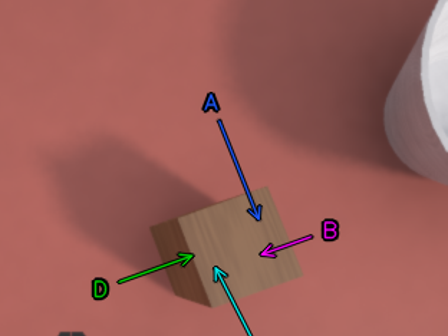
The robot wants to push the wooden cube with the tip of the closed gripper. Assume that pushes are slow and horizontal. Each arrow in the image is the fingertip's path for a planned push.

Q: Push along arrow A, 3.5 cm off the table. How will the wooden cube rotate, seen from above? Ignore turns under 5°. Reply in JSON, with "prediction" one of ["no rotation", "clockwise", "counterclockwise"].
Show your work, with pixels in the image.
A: The push goes from [219, 120] to [258, 219].
In the image, it goes mostly down.
The center of mass is at [215, 247]. Projected to the push's height, it's at [226, 247].
The push's line passes right of the center of mass.
Pushing down, right of the center of mass, turns it clockwise.
Answer: {"prediction": "clockwise"}
